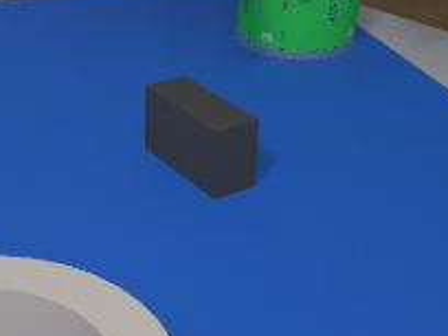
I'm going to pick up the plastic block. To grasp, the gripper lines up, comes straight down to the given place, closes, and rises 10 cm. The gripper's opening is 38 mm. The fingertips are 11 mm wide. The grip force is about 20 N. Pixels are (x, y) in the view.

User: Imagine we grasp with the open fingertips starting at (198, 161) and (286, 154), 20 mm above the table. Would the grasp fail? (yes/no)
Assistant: yes
